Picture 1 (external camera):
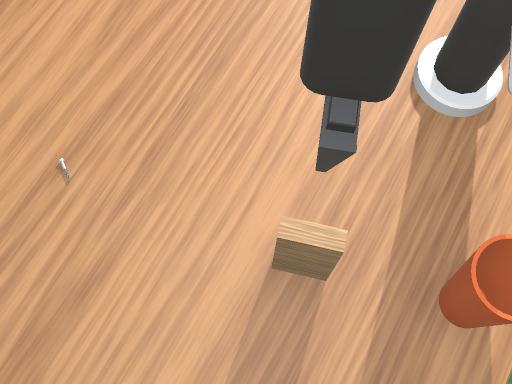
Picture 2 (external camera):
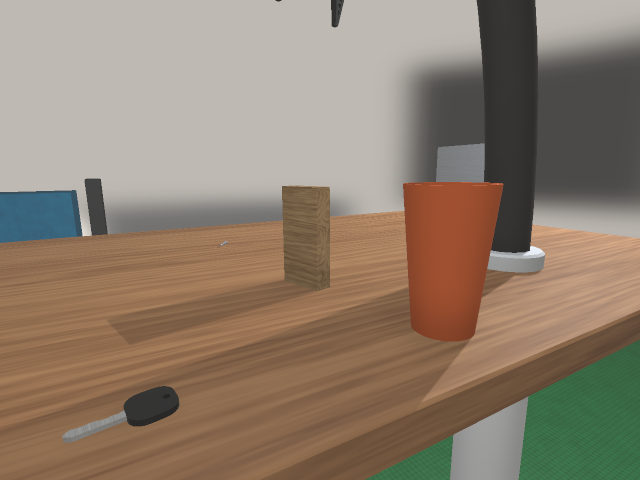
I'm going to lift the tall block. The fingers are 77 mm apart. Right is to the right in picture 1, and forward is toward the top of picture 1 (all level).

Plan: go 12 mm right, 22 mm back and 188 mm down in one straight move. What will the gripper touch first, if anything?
Nothing
